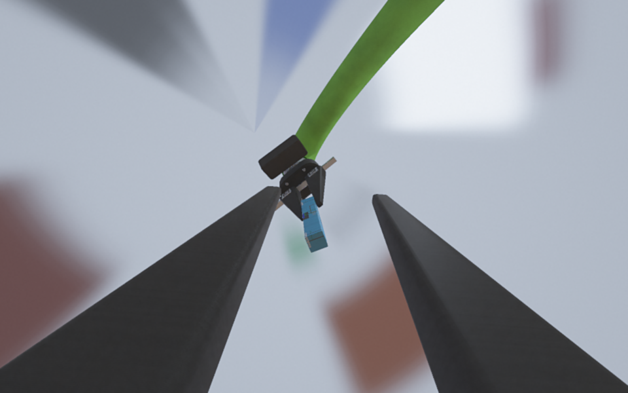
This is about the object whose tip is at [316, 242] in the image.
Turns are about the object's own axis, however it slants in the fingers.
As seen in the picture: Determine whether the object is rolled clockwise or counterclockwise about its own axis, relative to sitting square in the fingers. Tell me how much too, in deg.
Clockwise, 18.3 degrees
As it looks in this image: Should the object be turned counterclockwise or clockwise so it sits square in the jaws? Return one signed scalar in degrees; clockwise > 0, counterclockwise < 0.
-18.3
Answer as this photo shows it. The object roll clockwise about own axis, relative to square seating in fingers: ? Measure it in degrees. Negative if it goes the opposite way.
+18.3
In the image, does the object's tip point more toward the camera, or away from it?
Toward
